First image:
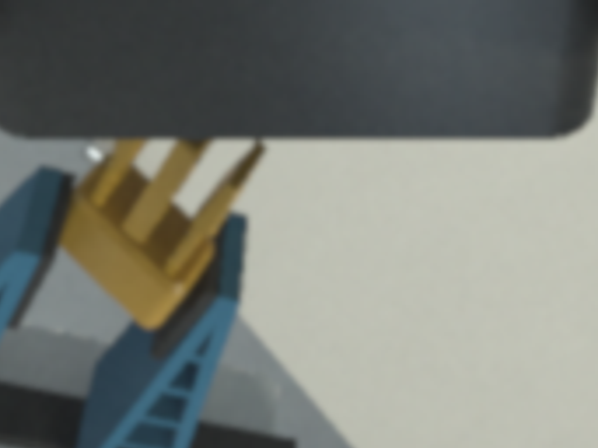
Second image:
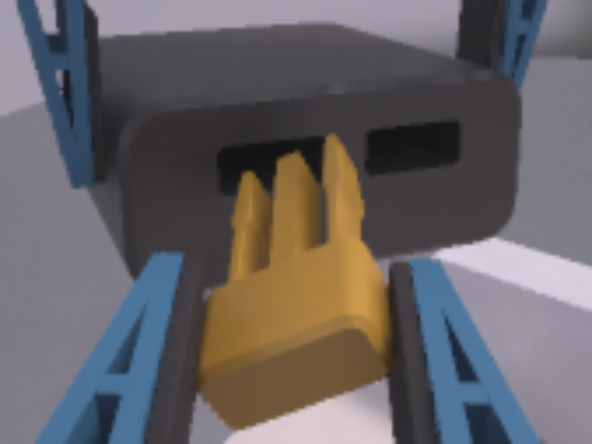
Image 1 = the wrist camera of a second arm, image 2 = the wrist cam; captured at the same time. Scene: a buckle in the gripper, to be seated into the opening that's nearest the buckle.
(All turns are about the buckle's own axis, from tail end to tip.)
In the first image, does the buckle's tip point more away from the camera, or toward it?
Toward

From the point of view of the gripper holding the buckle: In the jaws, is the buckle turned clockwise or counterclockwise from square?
Counterclockwise
